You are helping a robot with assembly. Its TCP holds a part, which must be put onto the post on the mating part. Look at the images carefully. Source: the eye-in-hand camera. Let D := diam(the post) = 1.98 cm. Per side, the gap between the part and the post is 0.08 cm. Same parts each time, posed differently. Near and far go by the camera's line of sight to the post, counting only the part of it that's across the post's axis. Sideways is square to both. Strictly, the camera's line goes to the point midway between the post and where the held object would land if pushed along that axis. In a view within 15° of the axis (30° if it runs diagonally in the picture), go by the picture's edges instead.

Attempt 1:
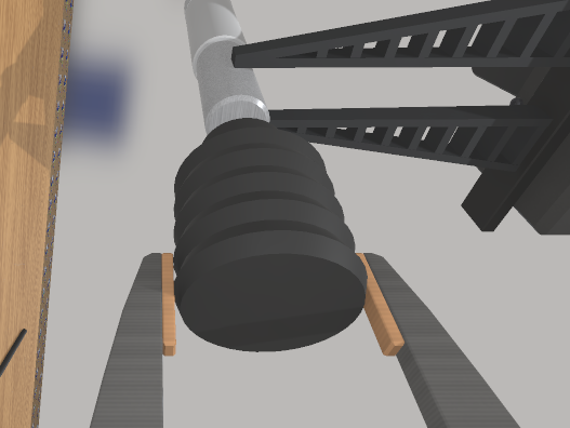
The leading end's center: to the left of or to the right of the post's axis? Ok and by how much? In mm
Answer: 1 mm left

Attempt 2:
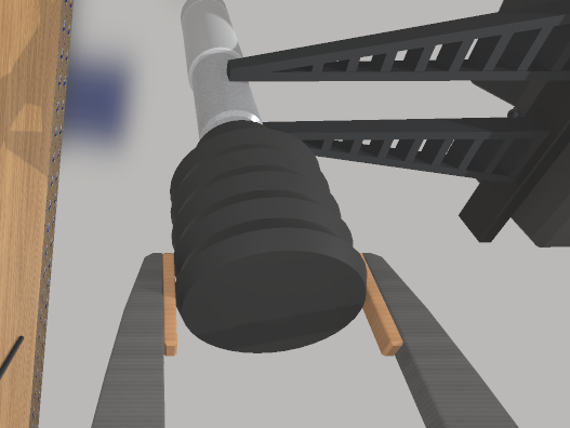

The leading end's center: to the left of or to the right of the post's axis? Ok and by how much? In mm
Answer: 0 mm

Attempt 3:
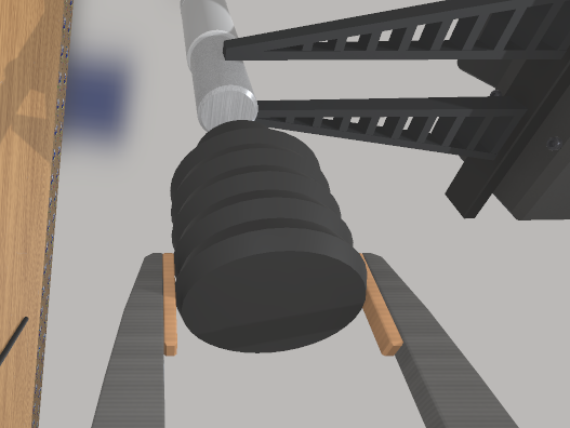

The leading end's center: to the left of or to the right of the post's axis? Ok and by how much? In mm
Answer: 0 mm

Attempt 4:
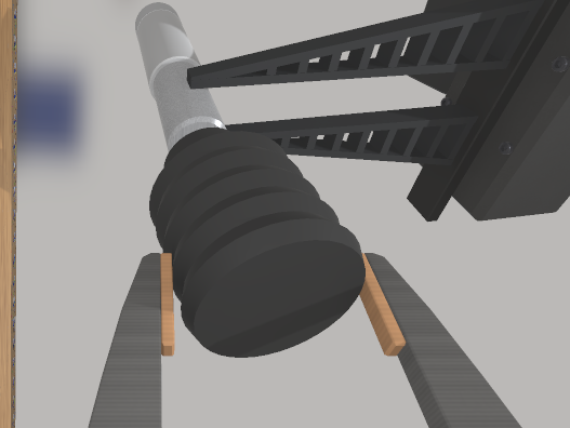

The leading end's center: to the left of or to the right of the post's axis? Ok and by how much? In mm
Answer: 0 mm

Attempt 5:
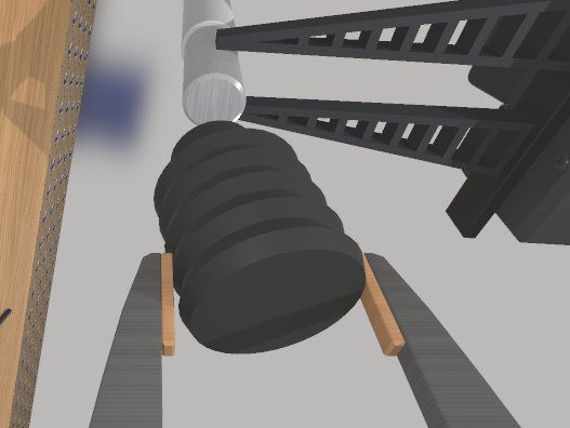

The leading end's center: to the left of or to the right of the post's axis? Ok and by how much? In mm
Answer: 2 mm left

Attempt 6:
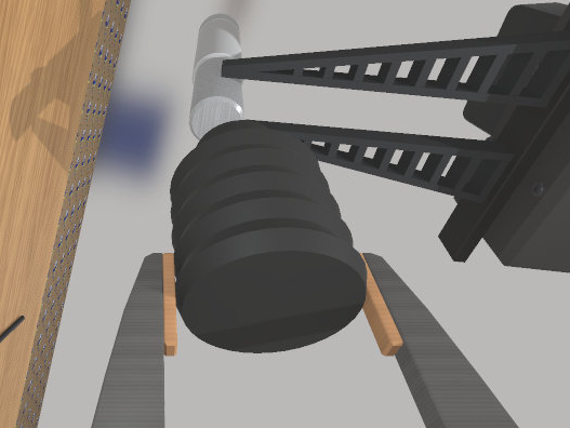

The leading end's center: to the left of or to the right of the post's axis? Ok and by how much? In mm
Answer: 6 mm right

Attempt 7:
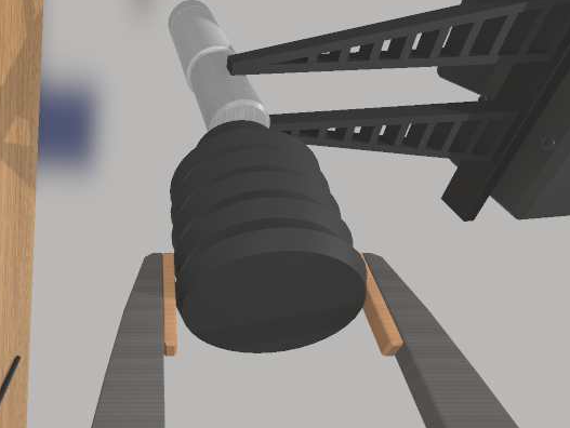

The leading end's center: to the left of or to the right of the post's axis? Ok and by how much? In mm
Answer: 4 mm left

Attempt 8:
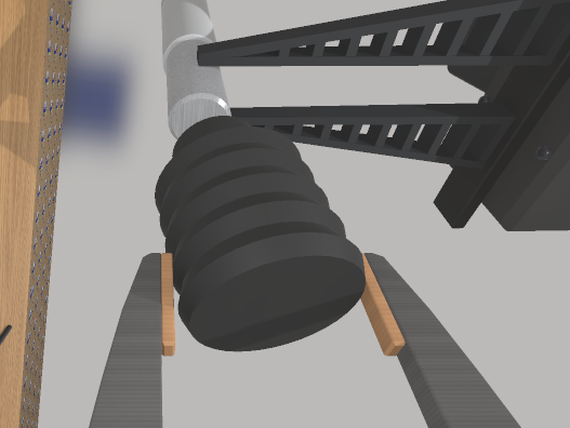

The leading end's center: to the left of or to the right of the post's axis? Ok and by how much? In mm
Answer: 3 mm right
